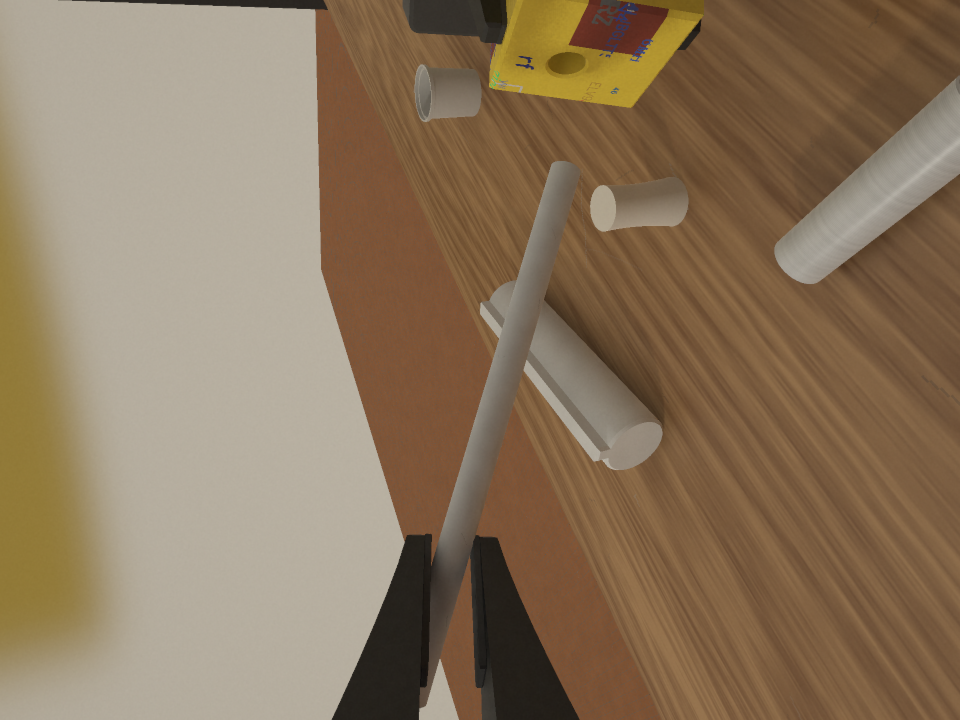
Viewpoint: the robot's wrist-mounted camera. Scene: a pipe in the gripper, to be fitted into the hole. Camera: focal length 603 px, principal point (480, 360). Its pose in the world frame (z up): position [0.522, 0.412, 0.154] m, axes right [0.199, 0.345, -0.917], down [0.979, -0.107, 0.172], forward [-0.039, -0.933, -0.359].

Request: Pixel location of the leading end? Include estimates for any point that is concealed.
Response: (565, 169)
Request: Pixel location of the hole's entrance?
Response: (566, 65)
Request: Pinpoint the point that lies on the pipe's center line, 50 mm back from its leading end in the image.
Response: (505, 375)
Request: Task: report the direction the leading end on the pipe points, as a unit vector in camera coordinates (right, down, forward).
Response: [0.29, -0.94, 0.17]
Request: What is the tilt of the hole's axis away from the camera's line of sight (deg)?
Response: 57°
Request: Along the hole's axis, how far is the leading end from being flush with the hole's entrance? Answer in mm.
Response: 27.0 mm
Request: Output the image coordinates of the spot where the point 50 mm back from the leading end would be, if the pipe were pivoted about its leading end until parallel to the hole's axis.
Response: (560, 386)
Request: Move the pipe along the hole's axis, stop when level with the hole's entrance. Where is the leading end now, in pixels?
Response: (568, 60)
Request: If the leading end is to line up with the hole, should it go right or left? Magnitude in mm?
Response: Left, 0.4 mm
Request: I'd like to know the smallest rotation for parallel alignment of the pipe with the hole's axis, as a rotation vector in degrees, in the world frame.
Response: [-1, 14, 2]
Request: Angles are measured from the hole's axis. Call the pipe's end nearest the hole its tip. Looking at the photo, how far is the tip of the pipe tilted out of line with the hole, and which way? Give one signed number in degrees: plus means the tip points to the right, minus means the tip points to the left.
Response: 14°
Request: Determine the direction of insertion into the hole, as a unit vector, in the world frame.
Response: [-0.97, 0.00, -0.26]
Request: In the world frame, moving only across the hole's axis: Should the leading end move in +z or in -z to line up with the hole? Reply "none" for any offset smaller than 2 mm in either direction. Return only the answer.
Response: none
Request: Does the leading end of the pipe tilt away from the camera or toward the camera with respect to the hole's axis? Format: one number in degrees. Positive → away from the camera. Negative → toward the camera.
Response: 4
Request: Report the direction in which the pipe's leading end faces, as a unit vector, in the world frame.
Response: [-0.87, 0.04, -0.49]
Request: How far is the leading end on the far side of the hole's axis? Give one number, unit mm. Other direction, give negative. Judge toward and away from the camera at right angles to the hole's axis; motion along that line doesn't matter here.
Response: -2.0
